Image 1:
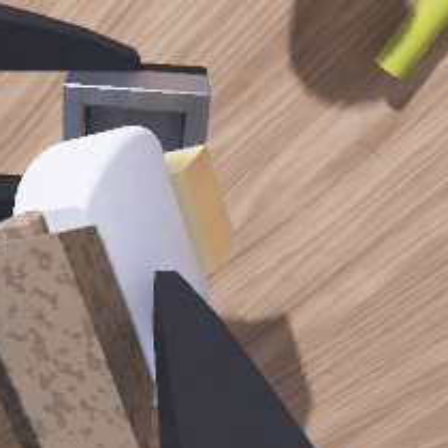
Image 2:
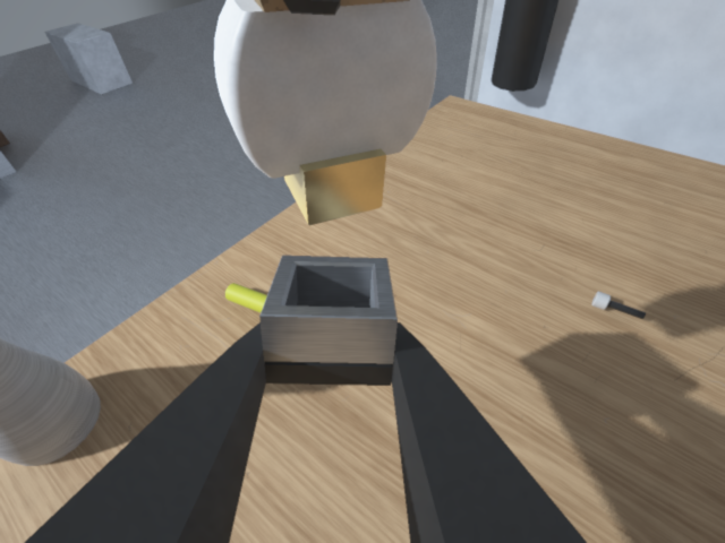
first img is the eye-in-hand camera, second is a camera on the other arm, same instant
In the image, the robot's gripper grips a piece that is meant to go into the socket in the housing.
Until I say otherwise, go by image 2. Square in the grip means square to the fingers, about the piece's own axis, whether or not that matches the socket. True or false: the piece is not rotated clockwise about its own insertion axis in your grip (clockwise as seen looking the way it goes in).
True
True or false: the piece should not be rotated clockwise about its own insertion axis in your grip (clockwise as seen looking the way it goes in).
False
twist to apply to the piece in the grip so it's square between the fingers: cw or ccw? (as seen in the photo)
cw
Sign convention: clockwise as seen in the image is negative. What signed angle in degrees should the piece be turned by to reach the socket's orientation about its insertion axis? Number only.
-23
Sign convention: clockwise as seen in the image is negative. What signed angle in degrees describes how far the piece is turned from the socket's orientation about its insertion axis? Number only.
23
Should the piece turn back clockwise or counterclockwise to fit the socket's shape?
clockwise
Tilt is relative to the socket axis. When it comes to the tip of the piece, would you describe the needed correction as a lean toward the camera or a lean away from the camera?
Toward
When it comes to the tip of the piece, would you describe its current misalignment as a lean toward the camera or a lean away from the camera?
Away
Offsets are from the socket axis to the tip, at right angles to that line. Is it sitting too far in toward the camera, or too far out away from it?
Too far out away from it
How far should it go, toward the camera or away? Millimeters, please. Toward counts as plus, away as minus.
+11.4 mm
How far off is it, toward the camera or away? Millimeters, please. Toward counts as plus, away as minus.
-11.4 mm
